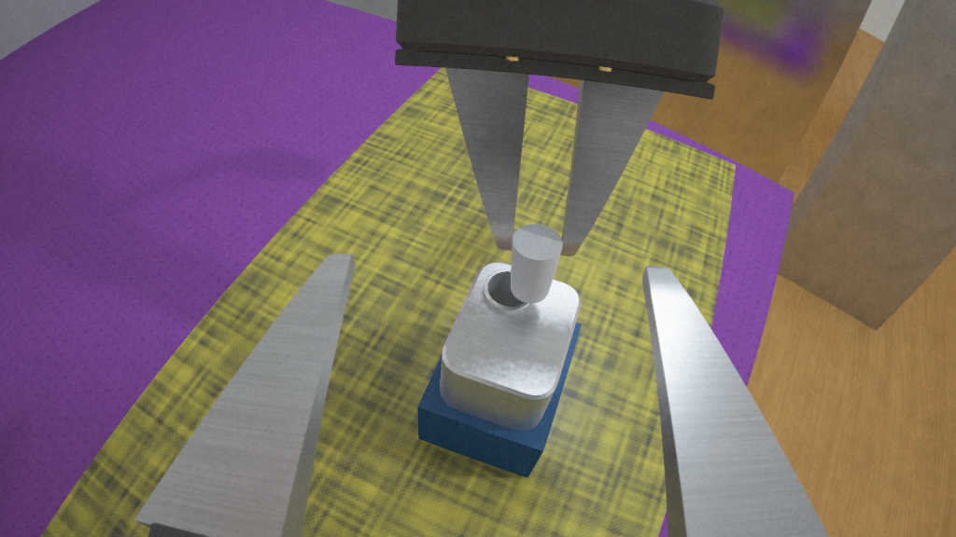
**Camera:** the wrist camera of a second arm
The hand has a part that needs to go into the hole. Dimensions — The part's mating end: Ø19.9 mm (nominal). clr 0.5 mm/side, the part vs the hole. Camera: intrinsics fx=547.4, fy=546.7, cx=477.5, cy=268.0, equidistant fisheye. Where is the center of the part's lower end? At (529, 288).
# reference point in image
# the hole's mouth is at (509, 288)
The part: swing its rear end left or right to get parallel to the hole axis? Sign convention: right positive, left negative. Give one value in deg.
3

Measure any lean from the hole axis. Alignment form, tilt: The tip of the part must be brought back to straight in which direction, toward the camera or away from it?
The tip must be brought back 2° away from the camera.

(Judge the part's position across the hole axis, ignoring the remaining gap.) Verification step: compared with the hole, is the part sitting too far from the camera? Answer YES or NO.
NO

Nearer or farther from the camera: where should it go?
farther

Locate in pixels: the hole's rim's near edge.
(504, 305)

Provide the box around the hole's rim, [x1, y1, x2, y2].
[487, 271, 530, 306]

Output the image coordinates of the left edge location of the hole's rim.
(488, 283)

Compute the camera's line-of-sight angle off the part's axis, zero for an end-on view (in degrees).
40 degrees

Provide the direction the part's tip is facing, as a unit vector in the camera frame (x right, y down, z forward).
[-0.04, 0.66, 0.75]

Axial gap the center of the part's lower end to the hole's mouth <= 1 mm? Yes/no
No

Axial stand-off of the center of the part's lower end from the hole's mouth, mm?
8.4 mm

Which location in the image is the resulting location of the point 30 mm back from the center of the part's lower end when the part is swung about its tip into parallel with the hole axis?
(541, 245)

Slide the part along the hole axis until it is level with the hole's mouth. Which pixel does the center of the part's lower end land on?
(526, 298)

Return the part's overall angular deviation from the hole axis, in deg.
4 degrees
